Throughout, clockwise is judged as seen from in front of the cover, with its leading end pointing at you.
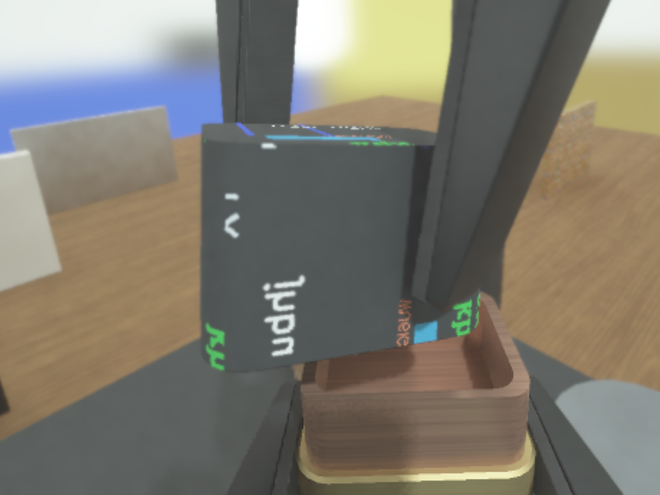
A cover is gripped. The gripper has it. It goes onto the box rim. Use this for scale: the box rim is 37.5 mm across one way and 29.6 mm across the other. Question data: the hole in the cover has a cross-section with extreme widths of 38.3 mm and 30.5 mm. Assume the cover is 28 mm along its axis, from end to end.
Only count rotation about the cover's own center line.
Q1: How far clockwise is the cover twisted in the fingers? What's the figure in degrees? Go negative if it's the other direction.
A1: -26
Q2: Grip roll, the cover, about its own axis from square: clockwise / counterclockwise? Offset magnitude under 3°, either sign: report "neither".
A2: counterclockwise
